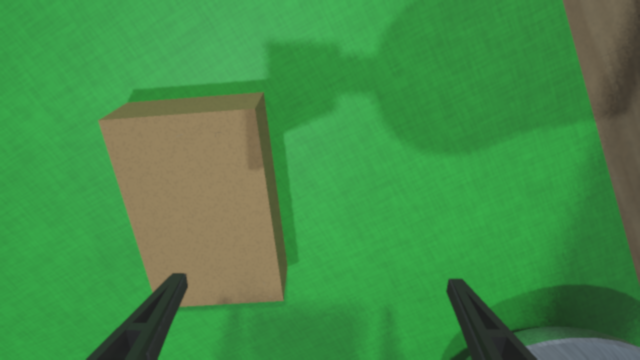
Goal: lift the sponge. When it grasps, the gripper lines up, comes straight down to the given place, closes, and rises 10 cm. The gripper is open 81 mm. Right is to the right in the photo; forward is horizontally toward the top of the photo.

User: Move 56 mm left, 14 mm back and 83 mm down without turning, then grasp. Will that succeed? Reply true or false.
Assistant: true

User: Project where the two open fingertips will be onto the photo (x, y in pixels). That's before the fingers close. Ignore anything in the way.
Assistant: (129, 196) and (289, 199)

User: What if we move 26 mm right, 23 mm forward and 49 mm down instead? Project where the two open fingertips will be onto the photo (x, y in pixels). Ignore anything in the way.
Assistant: (283, 152) and (488, 156)

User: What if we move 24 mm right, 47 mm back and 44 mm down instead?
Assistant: (283, 301) and (461, 304)

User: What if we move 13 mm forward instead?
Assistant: (180, 245) and (452, 251)

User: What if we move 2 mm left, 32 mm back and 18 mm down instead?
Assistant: (206, 316) and (417, 320)

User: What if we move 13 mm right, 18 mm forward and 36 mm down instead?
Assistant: (244, 177) and (462, 181)

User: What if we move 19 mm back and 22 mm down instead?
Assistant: (211, 281) and (424, 285)

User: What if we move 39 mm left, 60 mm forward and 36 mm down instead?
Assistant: (75, 62) and (322, 67)
